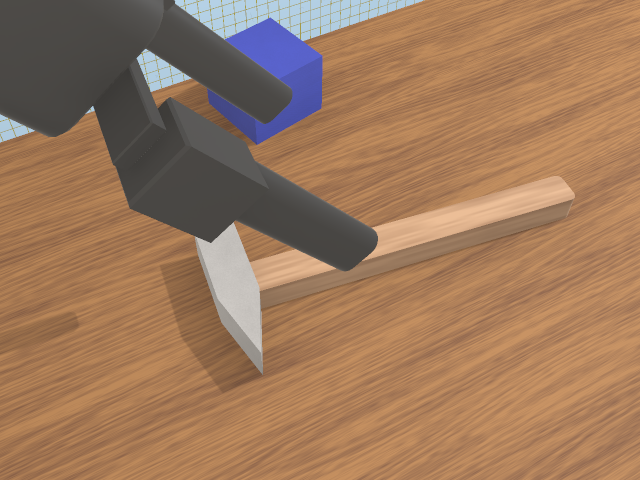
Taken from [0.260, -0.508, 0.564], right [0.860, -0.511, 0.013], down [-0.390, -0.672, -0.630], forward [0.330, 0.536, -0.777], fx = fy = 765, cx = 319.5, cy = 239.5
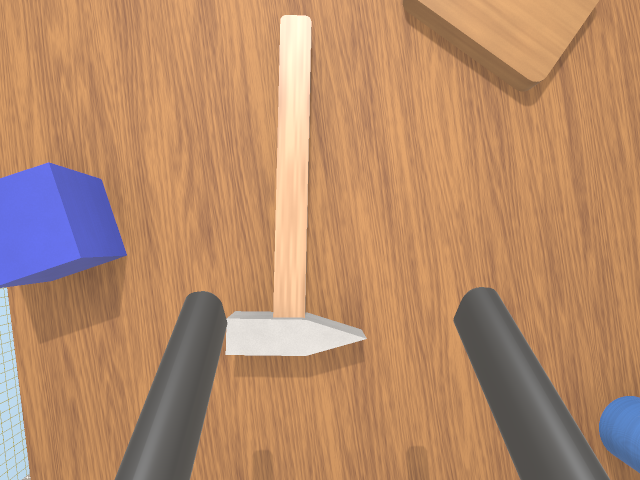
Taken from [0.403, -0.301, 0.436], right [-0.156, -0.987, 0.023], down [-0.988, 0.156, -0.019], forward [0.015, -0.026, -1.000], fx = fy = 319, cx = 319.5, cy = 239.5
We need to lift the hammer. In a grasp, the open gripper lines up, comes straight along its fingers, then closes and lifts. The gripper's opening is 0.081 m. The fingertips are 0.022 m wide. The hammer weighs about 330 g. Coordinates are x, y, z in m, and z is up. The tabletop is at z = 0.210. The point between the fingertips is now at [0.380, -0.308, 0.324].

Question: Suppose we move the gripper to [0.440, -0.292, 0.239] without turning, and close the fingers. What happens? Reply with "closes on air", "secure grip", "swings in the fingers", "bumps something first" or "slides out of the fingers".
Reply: closes on air

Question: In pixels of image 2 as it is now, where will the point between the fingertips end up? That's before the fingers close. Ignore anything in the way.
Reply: [288, 189]
